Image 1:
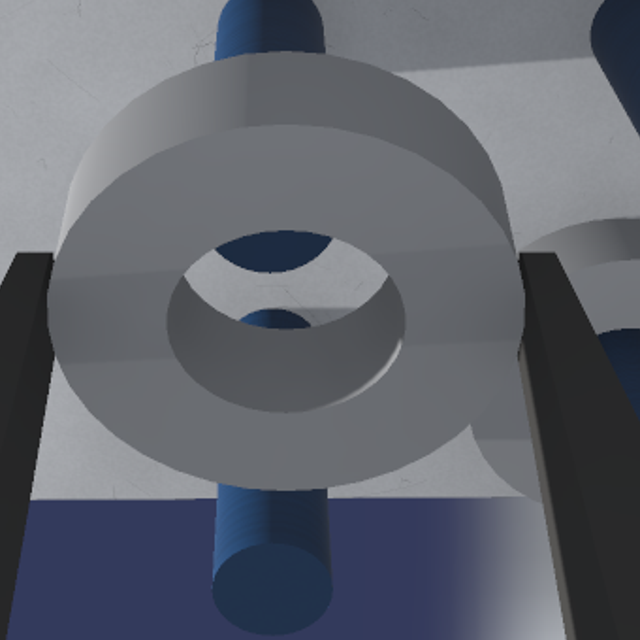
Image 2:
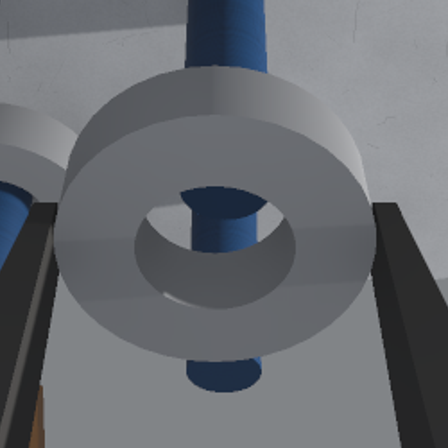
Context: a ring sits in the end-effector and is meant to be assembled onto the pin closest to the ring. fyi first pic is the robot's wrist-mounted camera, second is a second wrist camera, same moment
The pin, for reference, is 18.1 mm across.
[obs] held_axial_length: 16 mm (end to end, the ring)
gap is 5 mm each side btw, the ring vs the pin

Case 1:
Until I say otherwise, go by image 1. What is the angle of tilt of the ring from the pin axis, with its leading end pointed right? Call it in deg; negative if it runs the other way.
1

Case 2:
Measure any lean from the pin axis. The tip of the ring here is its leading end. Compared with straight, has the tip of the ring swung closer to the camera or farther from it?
closer

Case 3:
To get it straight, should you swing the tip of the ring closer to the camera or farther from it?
farther

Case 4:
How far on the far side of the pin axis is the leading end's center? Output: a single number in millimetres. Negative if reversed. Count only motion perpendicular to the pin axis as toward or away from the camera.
2.4

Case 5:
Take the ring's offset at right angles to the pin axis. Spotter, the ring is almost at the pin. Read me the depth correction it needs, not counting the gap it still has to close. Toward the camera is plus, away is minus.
+2.4 mm
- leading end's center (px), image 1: (286, 244)
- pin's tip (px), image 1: (269, 211)
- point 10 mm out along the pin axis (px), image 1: (269, 249)
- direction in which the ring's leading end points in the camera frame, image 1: [0.00, -0.61, 0.80]
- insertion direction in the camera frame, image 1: [-0.01, -0.48, 0.88]
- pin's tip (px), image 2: (225, 188)
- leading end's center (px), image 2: (215, 196)
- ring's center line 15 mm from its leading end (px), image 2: (215, 248)
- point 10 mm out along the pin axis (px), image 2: (225, 227)
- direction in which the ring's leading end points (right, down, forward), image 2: [0.00, -0.61, 0.80]
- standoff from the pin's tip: 4.4 mm
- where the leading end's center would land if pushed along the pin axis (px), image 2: (215, 179)
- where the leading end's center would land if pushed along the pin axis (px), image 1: (285, 228)
